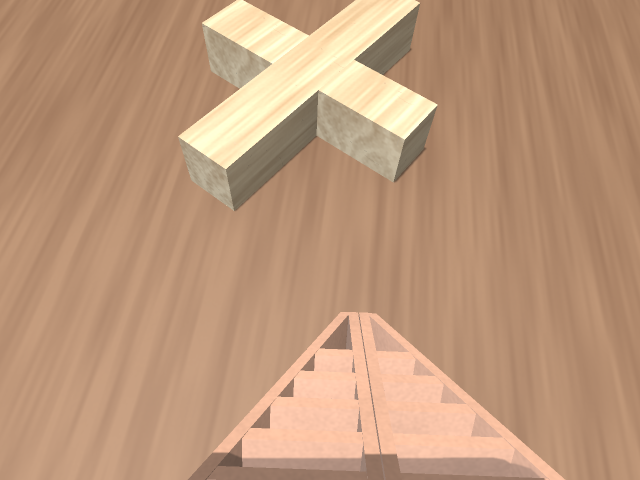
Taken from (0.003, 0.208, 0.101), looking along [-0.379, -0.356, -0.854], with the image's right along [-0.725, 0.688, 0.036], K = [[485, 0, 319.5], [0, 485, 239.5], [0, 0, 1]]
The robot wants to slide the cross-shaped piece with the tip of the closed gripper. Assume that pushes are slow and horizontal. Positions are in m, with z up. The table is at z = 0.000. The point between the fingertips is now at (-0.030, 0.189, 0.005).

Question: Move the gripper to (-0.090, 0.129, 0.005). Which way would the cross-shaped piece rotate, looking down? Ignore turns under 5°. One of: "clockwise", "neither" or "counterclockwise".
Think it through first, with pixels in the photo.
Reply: The push goes from (356, 331) to (351, 62).
In the photo, it goes mostly up.
The center of mass is at (312, 86). Projected to the push's height, it's at (312, 96).
The push's line passes right of the center of mass.
Pushing up, right of the center of mass, turns it counterclockwise.
Answer: counterclockwise

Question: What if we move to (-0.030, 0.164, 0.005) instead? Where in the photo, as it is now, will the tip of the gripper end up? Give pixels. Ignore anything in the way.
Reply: (276, 253)

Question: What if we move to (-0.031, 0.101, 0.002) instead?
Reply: (131, 111)

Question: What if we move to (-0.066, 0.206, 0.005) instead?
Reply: (522, 280)

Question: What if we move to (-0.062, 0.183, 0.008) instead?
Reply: (435, 220)
